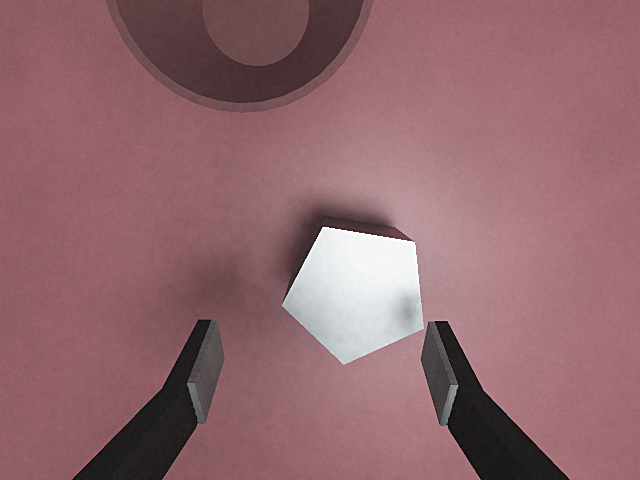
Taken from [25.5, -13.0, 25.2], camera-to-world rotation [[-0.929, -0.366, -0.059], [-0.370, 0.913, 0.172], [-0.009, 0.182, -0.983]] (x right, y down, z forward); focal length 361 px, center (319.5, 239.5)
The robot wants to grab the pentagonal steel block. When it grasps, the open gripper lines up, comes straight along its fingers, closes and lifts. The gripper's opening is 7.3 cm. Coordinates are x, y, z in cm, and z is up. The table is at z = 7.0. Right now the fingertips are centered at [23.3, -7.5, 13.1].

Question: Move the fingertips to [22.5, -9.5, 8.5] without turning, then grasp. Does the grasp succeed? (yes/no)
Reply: yes
